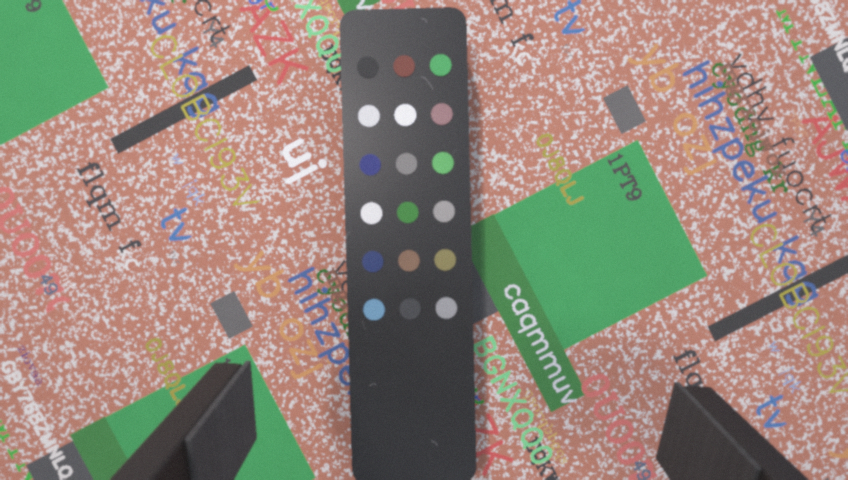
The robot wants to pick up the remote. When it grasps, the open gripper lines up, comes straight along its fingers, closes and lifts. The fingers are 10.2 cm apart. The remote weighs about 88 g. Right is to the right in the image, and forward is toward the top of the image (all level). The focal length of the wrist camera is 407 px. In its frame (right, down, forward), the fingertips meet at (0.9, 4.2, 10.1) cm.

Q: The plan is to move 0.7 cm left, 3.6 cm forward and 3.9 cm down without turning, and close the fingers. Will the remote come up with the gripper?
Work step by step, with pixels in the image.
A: Open fingertips: (280, 249) and (577, 263)
Their height above the table: 1.2 cm
Way in: clear.
The fingers overlap it by 0.8 cm from their tips.
Width at the pads: 4.2 cm
Once gripped, the pads press on it head-on.
Weight: about 88 g
Center of mass: (409, 247)
The pads can hold that.
Answer: Yes

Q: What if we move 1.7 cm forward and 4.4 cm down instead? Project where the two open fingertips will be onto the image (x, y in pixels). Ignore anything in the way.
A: (306, 303) and (592, 317)

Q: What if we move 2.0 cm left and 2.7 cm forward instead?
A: (171, 293) and (582, 313)

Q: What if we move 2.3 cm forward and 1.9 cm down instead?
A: (281, 295) and (626, 312)

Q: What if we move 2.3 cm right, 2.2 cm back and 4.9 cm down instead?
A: (373, 406) and (649, 420)

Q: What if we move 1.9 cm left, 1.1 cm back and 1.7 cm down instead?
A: (215, 414) and (564, 431)
